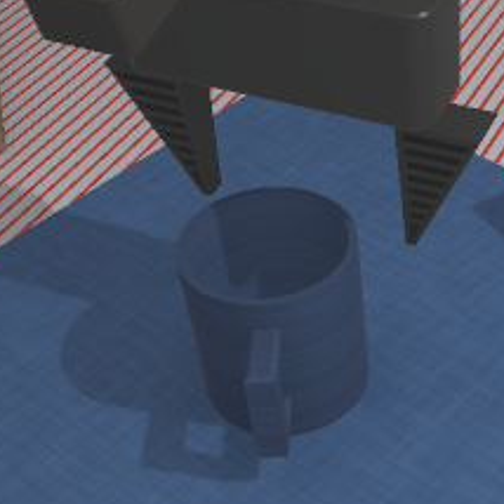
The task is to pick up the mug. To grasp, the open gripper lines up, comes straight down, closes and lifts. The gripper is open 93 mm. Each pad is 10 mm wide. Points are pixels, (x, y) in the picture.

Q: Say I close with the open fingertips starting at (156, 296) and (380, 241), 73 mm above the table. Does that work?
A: Yes
